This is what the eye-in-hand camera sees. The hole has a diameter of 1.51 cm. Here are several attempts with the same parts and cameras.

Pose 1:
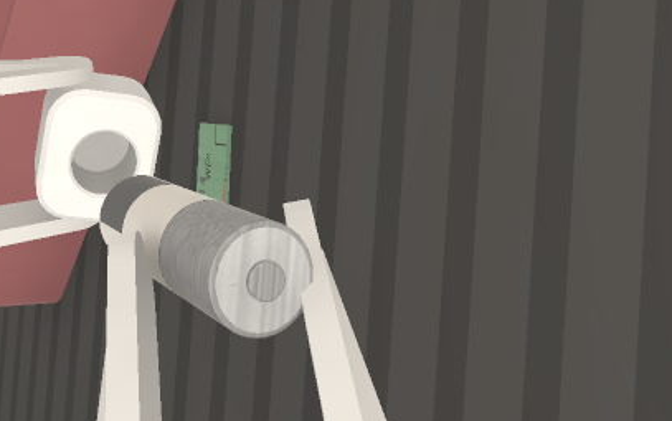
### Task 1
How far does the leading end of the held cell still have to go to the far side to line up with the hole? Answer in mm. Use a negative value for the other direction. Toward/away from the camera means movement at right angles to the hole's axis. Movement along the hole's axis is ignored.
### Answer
8.8

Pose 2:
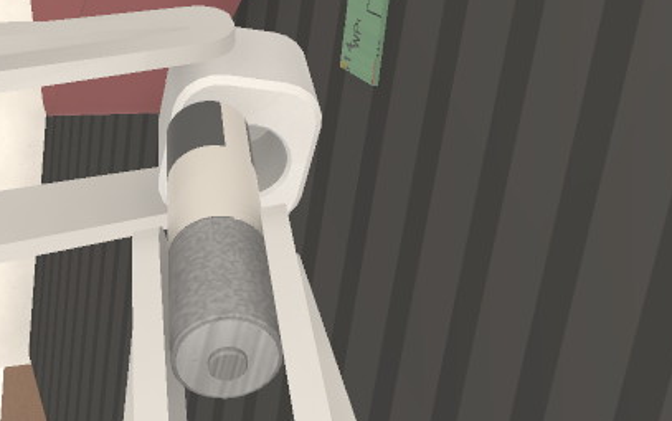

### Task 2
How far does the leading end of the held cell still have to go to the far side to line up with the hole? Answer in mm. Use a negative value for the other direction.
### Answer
8.7

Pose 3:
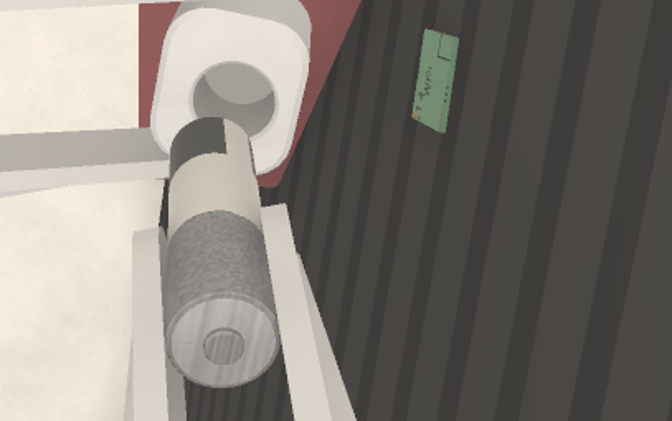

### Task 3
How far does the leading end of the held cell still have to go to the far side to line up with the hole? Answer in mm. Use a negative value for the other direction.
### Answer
-5.5

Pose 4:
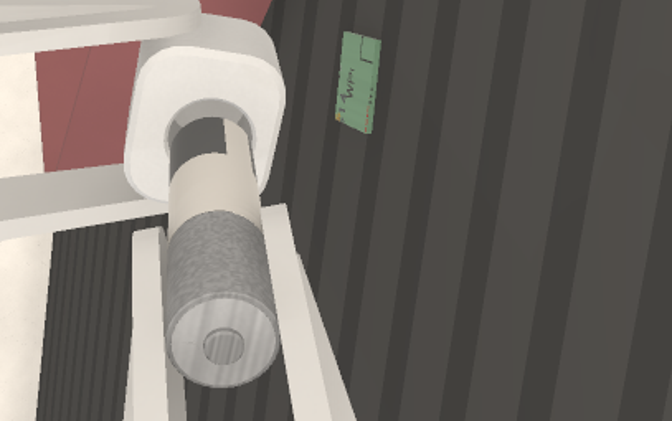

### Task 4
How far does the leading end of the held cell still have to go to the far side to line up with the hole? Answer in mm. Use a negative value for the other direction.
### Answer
0.0

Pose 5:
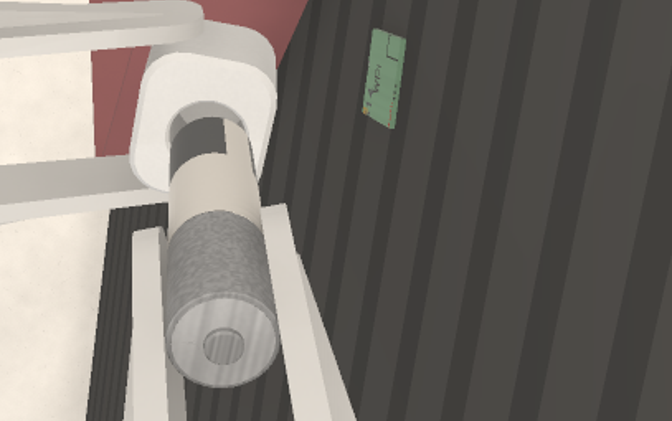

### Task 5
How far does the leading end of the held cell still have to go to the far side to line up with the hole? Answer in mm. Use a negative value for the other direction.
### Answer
7.8

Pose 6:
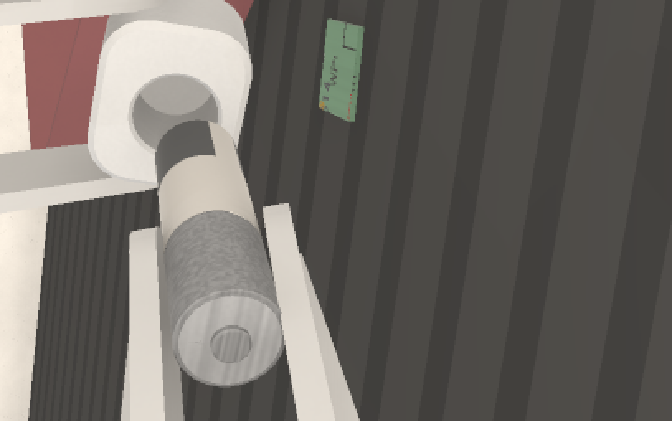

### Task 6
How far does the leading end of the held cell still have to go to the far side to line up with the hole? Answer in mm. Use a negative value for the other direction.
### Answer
-5.5

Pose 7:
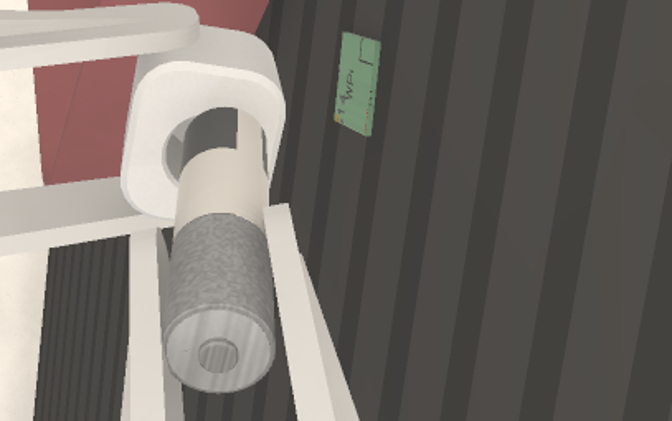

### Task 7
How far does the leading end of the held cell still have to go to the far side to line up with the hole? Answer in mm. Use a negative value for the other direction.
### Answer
3.2

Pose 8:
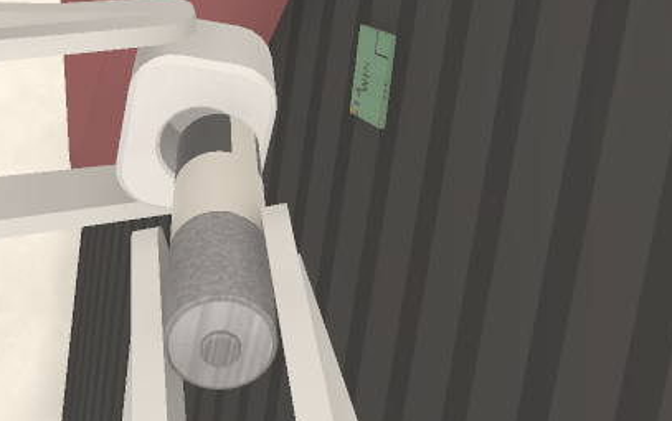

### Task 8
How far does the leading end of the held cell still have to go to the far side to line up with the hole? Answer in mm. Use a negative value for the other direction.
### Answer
3.1
